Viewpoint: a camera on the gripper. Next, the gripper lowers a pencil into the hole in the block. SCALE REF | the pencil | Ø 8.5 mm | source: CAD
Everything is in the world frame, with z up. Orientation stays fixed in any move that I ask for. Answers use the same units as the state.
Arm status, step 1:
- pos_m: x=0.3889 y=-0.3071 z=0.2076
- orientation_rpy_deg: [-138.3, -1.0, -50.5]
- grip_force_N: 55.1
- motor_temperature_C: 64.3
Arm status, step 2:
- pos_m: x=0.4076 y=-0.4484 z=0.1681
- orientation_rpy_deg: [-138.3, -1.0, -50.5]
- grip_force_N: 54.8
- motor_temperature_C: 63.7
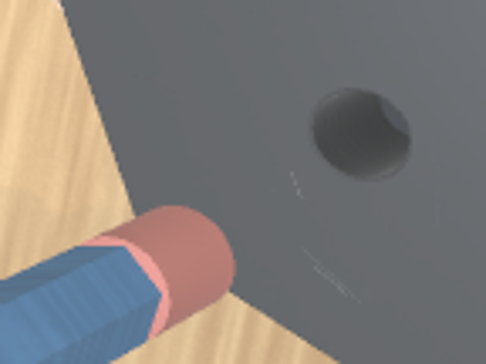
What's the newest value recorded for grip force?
54.8 N

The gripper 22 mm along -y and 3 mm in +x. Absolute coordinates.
x=0.4106 y=-0.4704 z=0.1681

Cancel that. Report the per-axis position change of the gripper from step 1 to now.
x=0.0187 y=-0.1413 z=-0.0395
